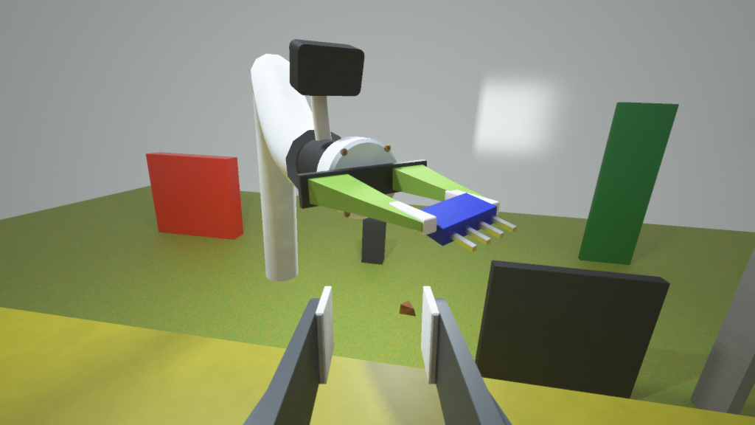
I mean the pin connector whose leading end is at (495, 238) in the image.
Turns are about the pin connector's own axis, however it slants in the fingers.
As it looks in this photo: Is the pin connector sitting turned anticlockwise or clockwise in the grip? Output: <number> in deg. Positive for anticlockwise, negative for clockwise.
8
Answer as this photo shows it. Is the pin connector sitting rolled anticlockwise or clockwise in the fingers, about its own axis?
anticlockwise
